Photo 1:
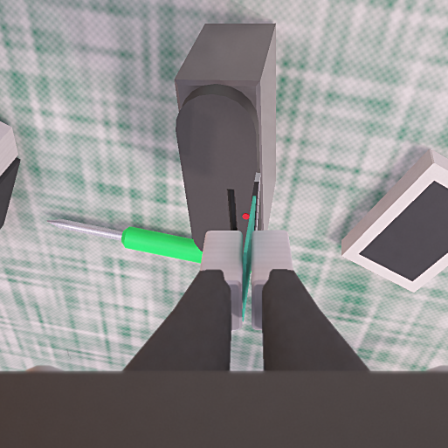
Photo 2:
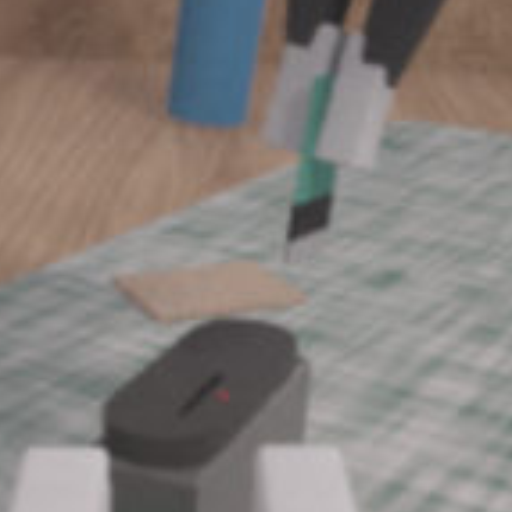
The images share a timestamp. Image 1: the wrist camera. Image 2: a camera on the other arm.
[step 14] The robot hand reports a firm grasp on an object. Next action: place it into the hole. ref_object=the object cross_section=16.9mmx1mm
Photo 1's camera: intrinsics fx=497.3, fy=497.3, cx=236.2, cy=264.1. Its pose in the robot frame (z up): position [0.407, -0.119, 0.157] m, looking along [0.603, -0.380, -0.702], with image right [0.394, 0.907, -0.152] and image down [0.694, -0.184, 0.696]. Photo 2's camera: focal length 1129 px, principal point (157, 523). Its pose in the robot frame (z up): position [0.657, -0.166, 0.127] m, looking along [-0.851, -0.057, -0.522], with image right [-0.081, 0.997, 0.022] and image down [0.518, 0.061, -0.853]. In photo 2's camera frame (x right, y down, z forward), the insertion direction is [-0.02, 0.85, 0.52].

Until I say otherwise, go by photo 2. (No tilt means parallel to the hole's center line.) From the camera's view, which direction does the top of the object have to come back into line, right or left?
Left
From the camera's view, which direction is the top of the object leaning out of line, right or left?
Right
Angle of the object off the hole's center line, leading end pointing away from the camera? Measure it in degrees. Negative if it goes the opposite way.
-5
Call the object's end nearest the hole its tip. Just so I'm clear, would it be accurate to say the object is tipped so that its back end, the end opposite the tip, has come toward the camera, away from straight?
No
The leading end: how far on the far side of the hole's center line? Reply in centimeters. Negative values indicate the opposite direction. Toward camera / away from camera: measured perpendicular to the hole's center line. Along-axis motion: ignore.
1.47
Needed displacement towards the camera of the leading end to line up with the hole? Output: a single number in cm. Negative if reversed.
1.47
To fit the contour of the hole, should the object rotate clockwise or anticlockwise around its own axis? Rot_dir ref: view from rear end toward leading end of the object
Anticlockwise
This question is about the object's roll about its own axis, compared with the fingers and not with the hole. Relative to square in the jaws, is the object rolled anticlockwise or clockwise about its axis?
Clockwise
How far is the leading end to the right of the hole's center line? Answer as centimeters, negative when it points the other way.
1.58
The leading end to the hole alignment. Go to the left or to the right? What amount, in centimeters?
Left, 1.58 cm
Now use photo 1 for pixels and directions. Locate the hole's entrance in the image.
(232, 215)
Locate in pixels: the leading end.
(256, 205)
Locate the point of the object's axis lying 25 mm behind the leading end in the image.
(245, 274)
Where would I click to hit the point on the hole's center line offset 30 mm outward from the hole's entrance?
(212, 291)
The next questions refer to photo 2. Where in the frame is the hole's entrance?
(200, 392)
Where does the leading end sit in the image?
(304, 257)
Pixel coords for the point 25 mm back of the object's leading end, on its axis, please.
(330, 102)
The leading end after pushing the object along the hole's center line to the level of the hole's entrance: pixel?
(294, 363)
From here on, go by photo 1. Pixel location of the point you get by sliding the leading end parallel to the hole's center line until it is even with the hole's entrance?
(265, 159)
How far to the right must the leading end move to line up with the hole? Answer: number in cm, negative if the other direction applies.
-0.55
